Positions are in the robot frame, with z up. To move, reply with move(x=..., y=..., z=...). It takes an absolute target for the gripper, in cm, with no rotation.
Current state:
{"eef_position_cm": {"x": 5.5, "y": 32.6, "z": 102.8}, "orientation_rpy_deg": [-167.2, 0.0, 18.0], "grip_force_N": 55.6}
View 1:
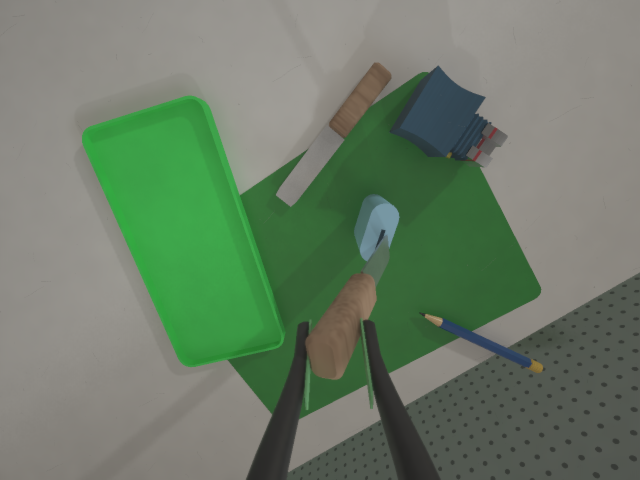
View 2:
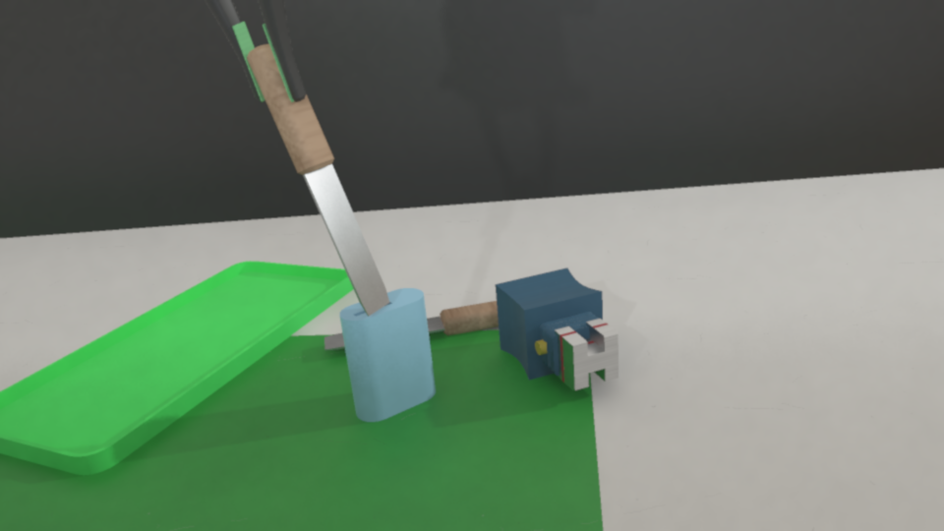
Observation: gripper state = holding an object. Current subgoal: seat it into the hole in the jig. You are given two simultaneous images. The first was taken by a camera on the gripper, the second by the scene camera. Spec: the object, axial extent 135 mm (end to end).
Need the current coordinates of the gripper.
{"x": 5.5, "y": 32.6, "z": 102.8}
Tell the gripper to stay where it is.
move(x=5.5, y=32.6, z=102.8)
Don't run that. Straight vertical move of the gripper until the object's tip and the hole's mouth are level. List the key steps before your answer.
Now at {"x": 5.5, "y": 32.6, "z": 102.8}
Move by {"x": 0.0, "y": 0.0, "z": -0.2}
x: 5.5 + 0.0 = 5.5
y: 32.6 + 0.0 = 32.6
z: 102.8 - 0.2 = 102.6
Answer: move(x=5.5, y=32.6, z=102.6)
